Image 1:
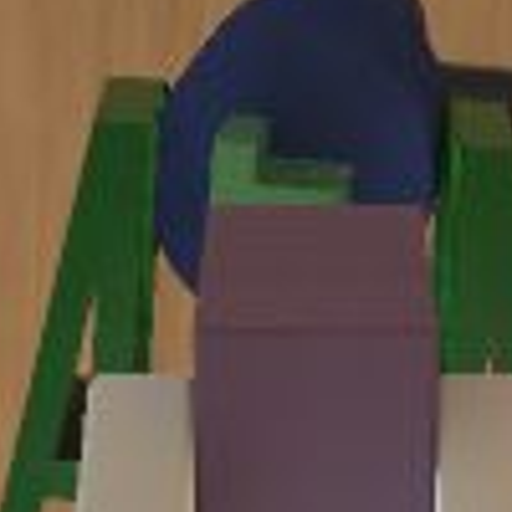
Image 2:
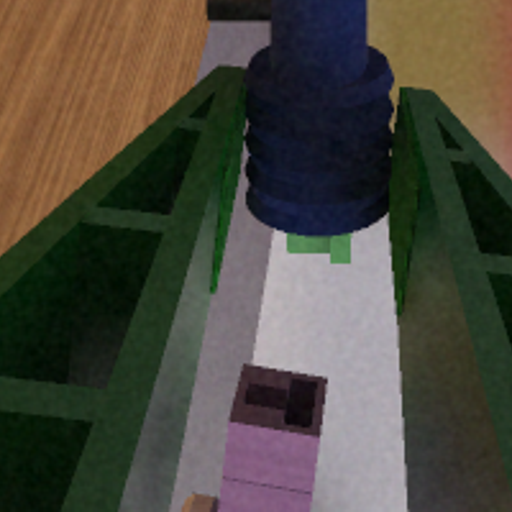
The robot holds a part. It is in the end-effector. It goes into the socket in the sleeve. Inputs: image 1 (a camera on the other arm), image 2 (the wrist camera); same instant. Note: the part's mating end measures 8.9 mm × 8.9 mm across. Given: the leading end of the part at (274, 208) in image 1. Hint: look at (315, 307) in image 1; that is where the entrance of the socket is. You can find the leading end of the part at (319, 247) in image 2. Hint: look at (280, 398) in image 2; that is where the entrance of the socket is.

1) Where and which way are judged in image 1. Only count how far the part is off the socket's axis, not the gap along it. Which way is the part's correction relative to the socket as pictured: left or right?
Right

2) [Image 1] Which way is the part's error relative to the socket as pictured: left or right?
Left

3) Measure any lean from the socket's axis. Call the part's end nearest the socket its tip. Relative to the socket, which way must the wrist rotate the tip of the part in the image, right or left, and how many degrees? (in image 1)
Right, 7 degrees

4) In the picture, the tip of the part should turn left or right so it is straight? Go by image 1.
right
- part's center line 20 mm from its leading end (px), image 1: (309, 142)
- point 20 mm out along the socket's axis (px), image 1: (315, 224)
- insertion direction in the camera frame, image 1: [0.02, 0.22, -0.98]
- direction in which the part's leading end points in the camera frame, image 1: [-0.10, 0.22, -0.97]
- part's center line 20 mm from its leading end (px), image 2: (318, 113)
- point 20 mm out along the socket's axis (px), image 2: (295, 274)
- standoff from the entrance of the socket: 24.8 mm
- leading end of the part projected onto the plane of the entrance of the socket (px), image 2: (299, 402)
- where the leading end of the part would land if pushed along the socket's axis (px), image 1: (269, 309)

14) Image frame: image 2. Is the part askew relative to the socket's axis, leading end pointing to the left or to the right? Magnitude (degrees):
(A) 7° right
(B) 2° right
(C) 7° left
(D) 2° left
A
